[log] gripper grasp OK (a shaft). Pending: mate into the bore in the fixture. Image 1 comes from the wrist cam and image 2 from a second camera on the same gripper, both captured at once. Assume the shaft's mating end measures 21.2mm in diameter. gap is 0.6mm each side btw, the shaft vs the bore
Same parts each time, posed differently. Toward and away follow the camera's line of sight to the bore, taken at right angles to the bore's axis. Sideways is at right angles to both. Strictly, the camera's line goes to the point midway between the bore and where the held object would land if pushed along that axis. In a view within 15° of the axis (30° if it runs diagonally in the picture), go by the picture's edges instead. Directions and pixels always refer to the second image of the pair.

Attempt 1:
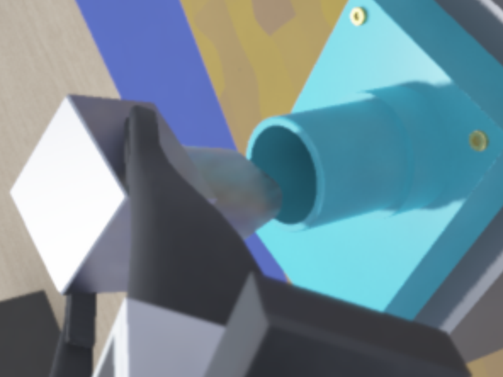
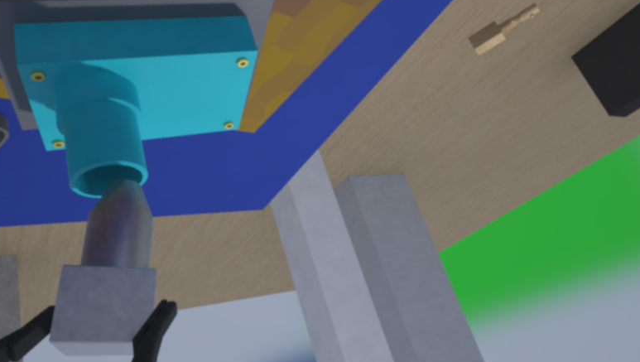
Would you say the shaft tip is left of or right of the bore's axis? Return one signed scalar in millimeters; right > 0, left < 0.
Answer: +5.1

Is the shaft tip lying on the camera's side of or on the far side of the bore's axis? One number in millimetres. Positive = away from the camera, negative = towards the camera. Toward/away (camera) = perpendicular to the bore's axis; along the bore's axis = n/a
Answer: -1.6
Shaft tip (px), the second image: (126, 185)
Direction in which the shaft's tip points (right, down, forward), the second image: [-0.03, -0.90, 0.44]
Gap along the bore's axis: 3.5 mm

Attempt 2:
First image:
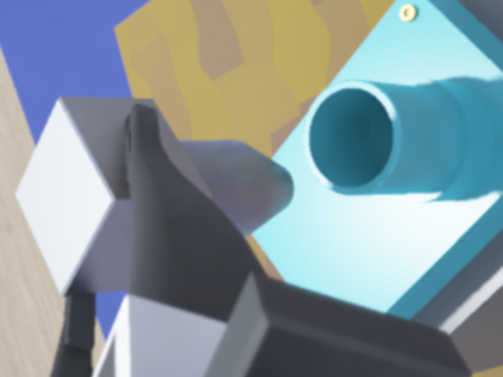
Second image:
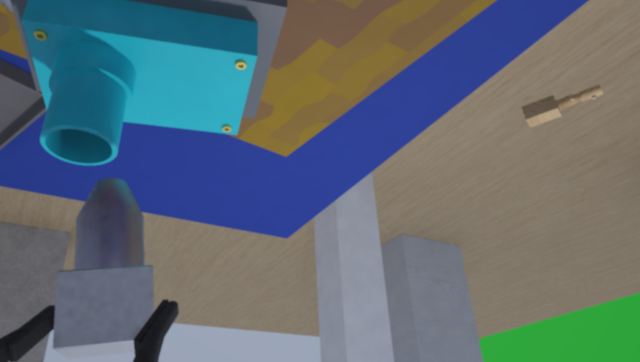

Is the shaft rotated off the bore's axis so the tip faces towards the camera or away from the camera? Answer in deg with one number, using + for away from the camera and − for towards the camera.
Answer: -4

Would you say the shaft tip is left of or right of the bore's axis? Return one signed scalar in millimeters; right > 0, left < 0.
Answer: +12.7
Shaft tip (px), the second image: (111, 183)
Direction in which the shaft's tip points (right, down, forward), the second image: [-0.13, -0.91, 0.39]
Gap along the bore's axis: 15.0 mm

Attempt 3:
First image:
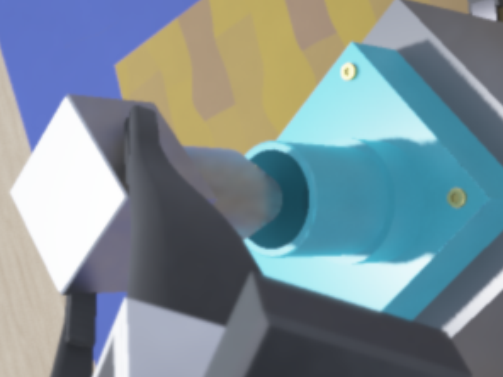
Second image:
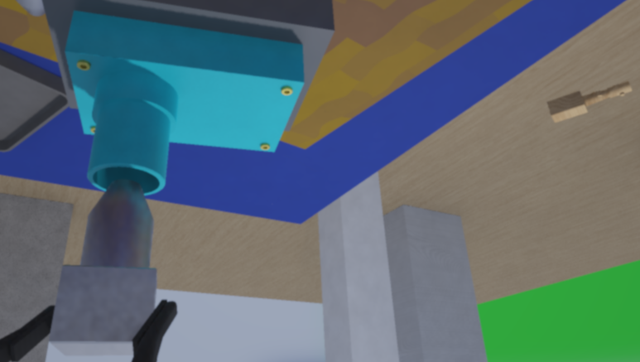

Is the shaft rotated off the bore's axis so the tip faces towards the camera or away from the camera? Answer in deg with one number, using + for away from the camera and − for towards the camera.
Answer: 0

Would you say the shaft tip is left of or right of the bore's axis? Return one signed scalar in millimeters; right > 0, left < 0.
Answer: 0.0

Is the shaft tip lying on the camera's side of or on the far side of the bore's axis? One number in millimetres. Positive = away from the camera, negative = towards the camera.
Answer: 0.0
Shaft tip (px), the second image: (126, 185)
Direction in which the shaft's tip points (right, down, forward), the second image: [-0.03, -0.90, 0.44]
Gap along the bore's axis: 1.6 mm
